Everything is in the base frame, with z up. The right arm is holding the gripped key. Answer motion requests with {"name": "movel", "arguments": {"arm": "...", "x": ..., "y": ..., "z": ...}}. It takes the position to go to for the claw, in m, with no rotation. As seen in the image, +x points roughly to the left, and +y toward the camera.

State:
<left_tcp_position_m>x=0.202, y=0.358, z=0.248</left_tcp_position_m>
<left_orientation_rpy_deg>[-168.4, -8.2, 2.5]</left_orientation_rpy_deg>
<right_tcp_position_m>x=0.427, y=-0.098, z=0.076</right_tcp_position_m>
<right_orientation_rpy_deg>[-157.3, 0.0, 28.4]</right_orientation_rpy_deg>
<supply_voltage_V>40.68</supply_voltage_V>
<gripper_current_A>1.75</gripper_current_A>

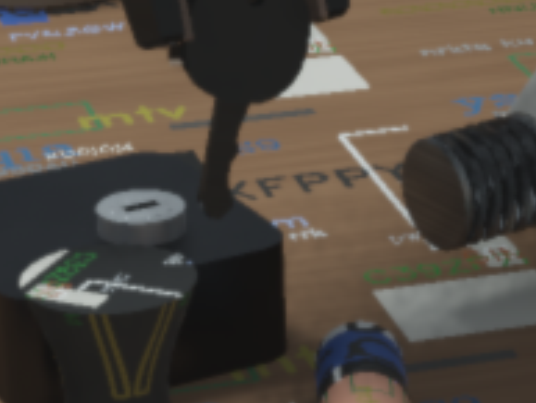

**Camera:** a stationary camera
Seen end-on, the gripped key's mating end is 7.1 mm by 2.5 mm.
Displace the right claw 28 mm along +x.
{"name": "movel", "arguments": {"arm": "right", "x": 0.455, "y": -0.098, "z": 0.076}}
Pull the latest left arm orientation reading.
[-168.4, -8.2, 2.5]
